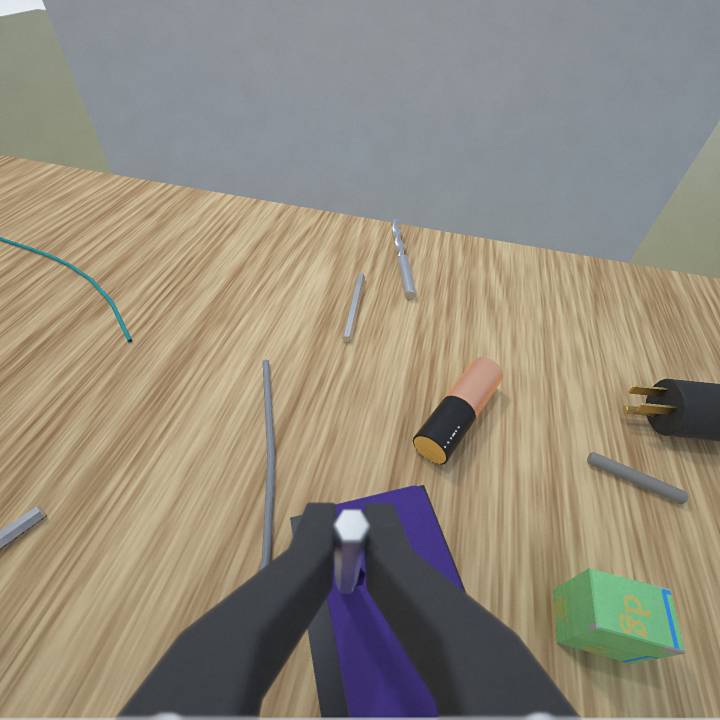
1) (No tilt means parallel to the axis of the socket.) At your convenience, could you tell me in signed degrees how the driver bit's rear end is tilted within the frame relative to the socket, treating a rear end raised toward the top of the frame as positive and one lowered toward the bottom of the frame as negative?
-5°
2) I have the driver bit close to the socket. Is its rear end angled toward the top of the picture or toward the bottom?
Bottom
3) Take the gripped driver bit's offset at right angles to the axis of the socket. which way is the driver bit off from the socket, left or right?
left
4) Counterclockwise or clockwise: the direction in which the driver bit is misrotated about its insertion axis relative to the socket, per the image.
clockwise
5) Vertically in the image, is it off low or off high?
Low
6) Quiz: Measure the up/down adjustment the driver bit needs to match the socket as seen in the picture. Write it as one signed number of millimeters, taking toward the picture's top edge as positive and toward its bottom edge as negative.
+3.1 mm
